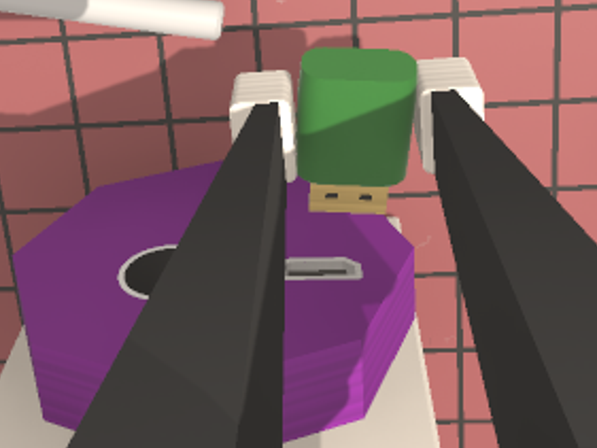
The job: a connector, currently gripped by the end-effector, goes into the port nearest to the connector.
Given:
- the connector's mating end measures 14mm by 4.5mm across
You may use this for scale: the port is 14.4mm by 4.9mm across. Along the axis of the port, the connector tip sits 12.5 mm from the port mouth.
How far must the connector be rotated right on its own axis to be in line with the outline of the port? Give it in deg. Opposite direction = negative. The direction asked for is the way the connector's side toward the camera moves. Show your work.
Across its tip, its midline runs from (309, 203) to (384, 206)
Matched to the port, that would run from (309, 203) to (384, 206)
So it's rolled about 0°
Answer: 0

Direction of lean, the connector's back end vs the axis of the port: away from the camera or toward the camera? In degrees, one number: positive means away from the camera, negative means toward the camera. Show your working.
If it were straight, the connector would be seen about 61° from end-on
It's seen about 46° from end-on
Its back end leans 61 - 46 = 15° toward the camera, so its tip points away from the camera
Answer: -15

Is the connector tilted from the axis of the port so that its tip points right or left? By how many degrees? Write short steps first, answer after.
Tip at (346, 205)
30 mm back along its center line: (358, 75)
If it were straight, that would be at (341, 54)
The difference has a component of 15.0 px right
At about 5.84 px/mm, that's 15.0 / 5.84 = 2.6 mm
Its back end leans asin(2.6 / 30) = 5° that way, so its tip points left
Answer: left, 5 degrees
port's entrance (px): (316, 268)
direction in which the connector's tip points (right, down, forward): [0.00, 0.83, 0.56]
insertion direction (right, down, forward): [0.07, 0.94, 0.32]
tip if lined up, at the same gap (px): (313, 210)
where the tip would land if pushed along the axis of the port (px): (348, 263)
